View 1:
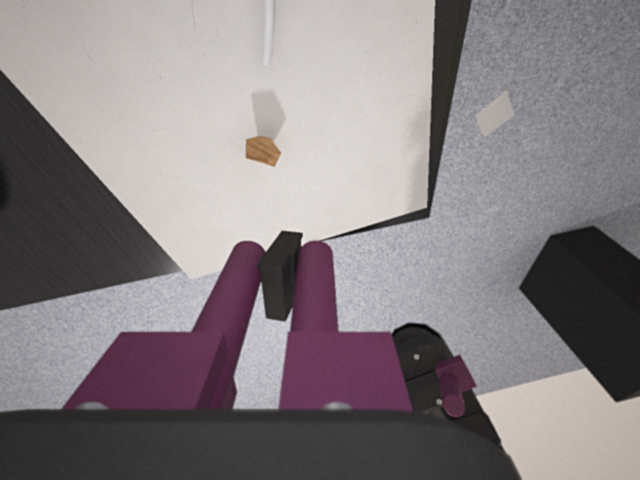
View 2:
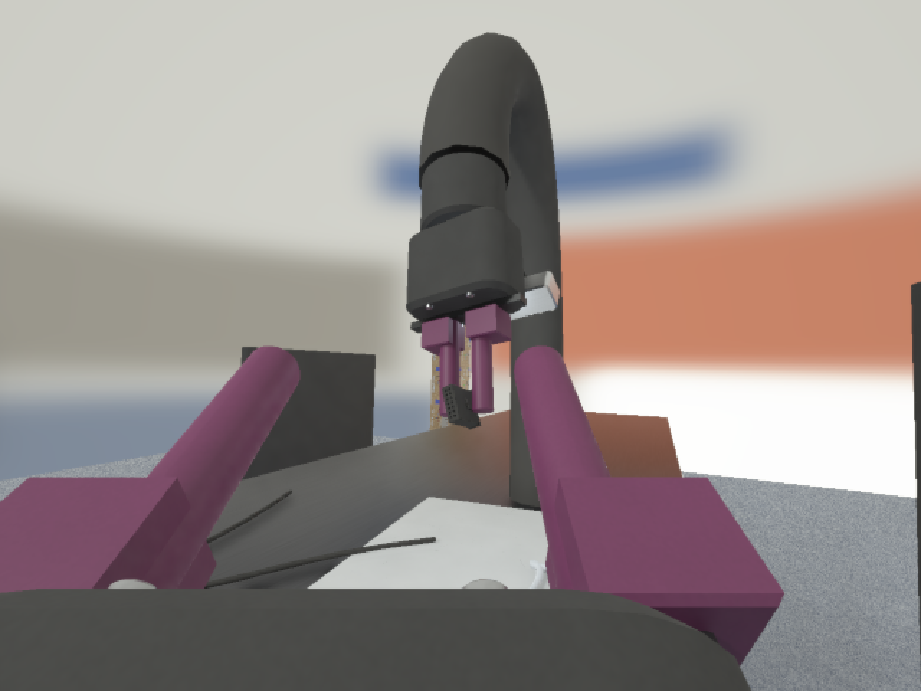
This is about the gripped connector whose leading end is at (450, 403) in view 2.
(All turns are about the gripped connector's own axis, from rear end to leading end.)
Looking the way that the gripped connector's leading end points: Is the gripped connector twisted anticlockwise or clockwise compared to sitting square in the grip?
clockwise
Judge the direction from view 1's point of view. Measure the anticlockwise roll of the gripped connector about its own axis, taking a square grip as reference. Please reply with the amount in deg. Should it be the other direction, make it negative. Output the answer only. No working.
-13
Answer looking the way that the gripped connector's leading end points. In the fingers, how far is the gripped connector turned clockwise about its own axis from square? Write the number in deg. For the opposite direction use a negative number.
+13
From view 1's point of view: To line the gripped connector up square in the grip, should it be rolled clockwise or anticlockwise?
anticlockwise
